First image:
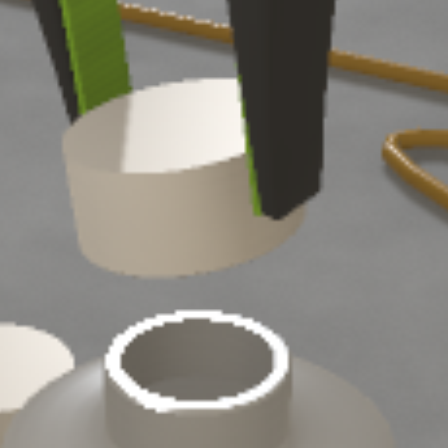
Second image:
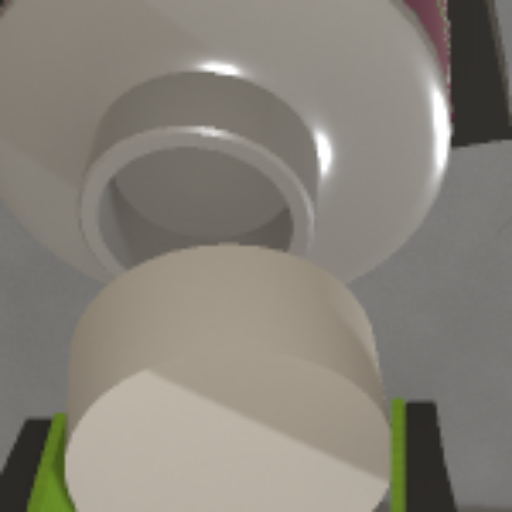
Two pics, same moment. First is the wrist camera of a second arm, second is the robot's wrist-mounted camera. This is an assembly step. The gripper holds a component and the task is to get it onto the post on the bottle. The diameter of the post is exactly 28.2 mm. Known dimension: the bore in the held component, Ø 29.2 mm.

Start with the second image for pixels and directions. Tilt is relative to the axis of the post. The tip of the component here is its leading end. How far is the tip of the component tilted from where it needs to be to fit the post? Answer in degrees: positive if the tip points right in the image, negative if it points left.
-7°

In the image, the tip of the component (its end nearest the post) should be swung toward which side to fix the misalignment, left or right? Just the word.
right

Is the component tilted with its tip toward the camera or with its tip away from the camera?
It's tilted 5° with its tip away from the camera.

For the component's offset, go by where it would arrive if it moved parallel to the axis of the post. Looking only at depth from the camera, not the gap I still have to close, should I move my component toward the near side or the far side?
Toward the near side.
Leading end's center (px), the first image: (191, 226)
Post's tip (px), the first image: (197, 358)
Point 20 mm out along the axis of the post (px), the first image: (198, 238)
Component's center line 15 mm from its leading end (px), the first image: (177, 128)
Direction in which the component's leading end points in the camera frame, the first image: [0.18, 0.82, 0.54]
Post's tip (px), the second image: (194, 225)
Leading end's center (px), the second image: (222, 363)
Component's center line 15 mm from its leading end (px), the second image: (230, 467)
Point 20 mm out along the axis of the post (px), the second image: (174, 352)
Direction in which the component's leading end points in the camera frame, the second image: [-0.21, -0.68, 0.70]
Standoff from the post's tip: 19.0 mm
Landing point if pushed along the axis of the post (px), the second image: (237, 242)
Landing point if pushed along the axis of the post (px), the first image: (191, 339)

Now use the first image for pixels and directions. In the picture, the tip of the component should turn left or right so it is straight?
left
